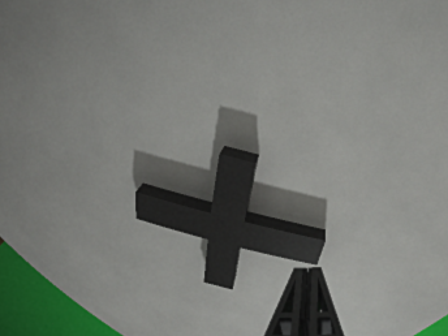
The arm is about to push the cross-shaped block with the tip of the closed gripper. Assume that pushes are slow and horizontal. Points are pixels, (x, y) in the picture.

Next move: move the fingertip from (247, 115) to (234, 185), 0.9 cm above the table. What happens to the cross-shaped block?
It slides along with almost no turn.
